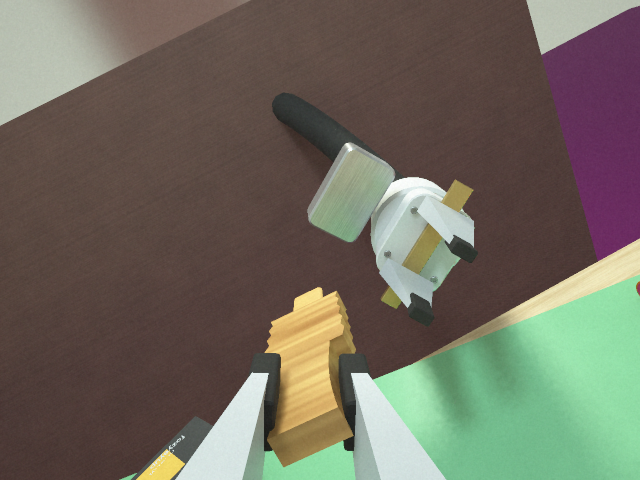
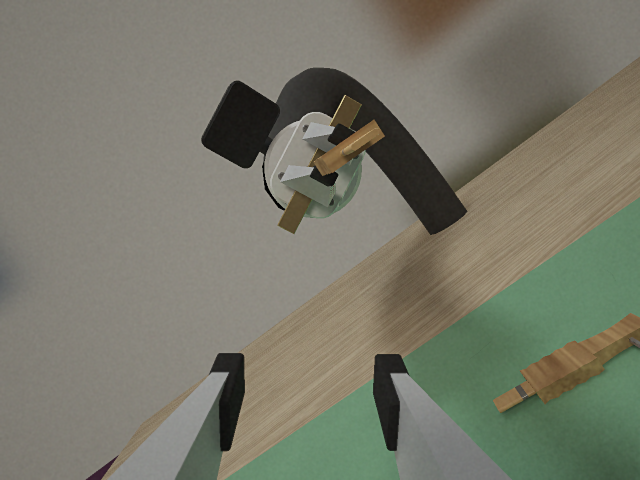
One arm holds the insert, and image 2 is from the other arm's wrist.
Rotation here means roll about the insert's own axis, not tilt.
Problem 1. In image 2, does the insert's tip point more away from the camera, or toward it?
Toward

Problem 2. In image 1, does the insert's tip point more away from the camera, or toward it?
Away

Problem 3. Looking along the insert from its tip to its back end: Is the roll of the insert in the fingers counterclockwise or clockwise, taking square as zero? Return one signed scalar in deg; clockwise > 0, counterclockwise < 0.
+27

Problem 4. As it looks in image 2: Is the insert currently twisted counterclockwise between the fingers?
No
